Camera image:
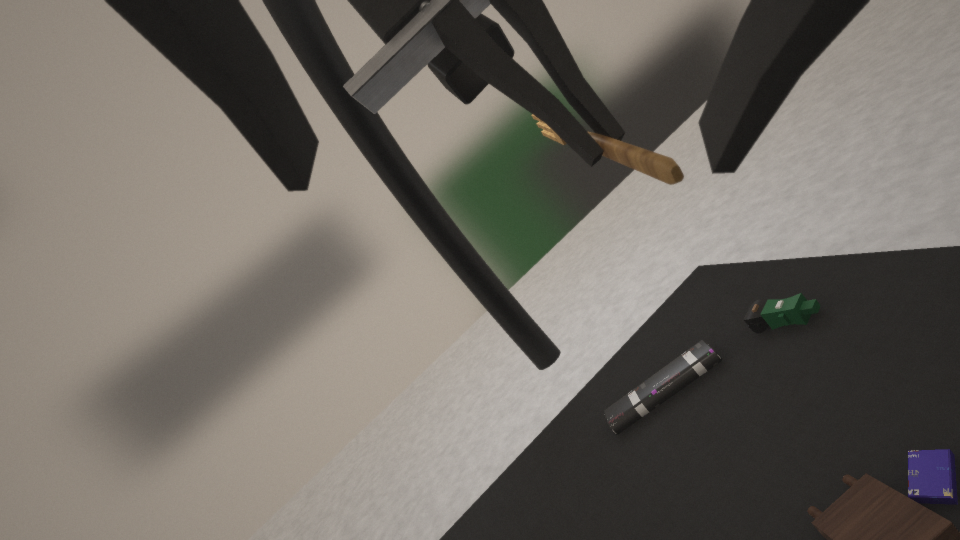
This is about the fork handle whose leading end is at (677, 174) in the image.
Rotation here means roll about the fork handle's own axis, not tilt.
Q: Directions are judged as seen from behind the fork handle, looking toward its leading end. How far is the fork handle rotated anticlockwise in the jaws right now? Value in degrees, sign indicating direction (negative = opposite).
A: 7
